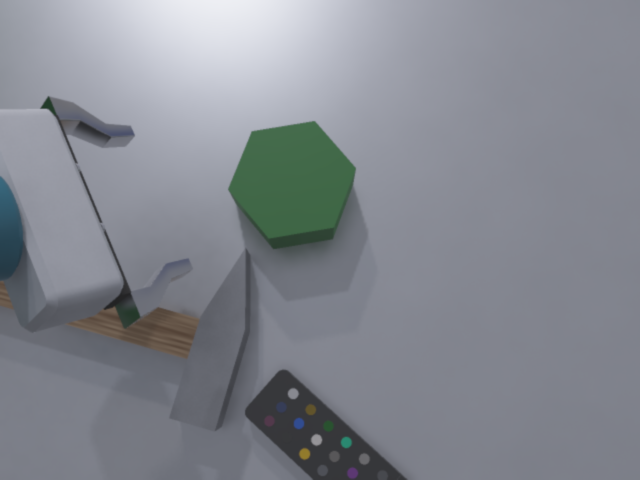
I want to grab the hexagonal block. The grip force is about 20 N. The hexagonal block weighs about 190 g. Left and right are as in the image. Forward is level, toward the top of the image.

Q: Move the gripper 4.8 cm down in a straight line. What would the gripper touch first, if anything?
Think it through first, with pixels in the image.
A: Path of the gripper's tip: [156, 200] to [174, 218]
Height above the table: 10.7 cm to 5.8 cm
Nothing is in the way.
Answer: Nothing
